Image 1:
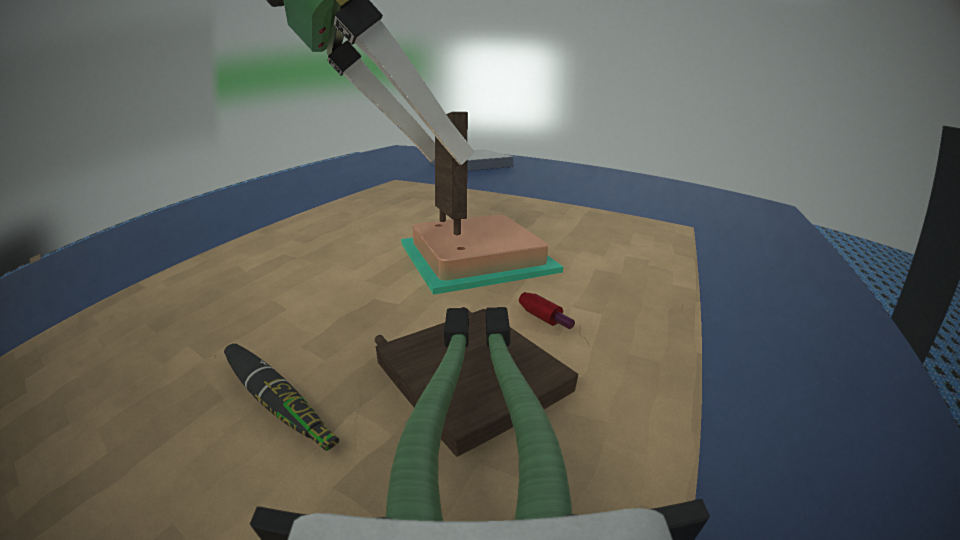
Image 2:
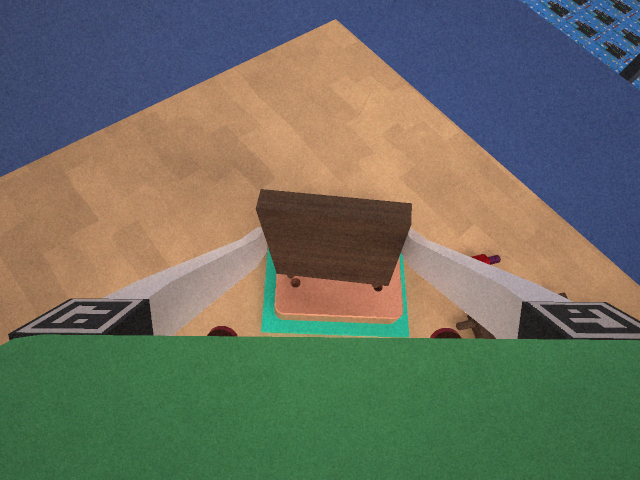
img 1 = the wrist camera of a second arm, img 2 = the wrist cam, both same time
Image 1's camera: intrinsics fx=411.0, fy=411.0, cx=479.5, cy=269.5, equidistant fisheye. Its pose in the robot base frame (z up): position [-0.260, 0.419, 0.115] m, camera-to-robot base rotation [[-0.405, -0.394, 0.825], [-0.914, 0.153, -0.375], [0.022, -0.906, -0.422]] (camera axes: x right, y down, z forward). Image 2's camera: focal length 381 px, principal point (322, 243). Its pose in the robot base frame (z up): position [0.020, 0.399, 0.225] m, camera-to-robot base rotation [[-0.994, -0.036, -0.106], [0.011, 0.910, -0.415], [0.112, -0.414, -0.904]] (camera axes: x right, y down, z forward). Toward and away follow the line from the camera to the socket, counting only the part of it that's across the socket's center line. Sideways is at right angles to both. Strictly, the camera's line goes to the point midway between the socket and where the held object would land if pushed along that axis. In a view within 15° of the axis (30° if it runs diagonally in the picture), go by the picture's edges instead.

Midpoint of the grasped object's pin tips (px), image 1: (449, 227)
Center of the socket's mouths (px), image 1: (449, 236)
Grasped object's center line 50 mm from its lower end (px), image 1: (449, 154)
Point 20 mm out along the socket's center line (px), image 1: (449, 207)
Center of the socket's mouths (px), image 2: (337, 284)
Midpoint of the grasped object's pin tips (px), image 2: (332, 279)
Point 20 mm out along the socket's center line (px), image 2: (342, 272)
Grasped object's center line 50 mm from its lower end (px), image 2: (333, 237)
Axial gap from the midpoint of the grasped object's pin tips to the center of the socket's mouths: 5 mm
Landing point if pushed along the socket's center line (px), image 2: (331, 282)
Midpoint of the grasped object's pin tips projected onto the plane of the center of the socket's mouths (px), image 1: (449, 234)
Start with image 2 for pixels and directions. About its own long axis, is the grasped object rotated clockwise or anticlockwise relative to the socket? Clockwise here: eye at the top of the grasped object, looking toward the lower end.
Clockwise
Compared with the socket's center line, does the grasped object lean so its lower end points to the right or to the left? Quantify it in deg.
Right, 8.0°
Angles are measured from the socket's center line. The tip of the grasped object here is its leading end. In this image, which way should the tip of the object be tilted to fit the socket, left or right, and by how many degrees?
Left, 8.0 degrees
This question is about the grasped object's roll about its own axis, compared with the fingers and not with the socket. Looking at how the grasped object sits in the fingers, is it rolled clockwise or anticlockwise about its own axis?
Clockwise
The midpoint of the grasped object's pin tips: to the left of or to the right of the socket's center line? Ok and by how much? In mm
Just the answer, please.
Left, 3 mm
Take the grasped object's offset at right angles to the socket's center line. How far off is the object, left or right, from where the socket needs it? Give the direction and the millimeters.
3 mm left
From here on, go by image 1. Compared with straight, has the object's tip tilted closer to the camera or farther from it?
Closer to the camera.
